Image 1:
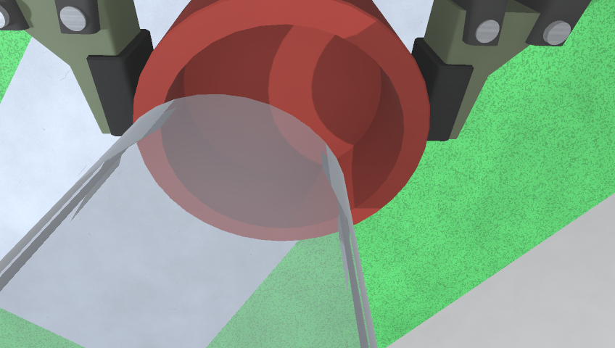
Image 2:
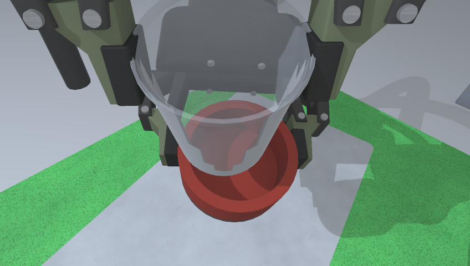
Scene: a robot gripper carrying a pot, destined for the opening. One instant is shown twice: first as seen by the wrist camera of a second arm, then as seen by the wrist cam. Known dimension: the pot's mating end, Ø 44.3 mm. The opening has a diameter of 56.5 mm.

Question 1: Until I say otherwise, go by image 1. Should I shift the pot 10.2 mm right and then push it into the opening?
Not yet. Tilt the pot's tail end 5° right, pivoting on its leading end. Then make that move, and guide it straight in.

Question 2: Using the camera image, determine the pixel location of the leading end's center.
(232, 197)

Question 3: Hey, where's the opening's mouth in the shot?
(283, 147)

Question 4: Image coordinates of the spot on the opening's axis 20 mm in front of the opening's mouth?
(284, 206)

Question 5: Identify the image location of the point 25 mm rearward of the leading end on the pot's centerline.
(199, 317)

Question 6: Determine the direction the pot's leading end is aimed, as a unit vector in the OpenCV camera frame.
[0.05, -0.63, 0.77]

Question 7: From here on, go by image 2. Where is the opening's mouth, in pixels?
(238, 150)

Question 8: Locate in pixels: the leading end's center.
(223, 133)

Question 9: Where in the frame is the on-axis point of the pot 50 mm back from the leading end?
(223, 68)

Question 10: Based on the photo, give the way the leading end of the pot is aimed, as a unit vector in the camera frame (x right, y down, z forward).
[-0.01, 0.45, 0.89]

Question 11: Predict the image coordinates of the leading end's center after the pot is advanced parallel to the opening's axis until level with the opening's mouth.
(221, 148)

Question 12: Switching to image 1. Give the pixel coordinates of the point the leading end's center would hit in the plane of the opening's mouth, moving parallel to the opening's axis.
(240, 143)
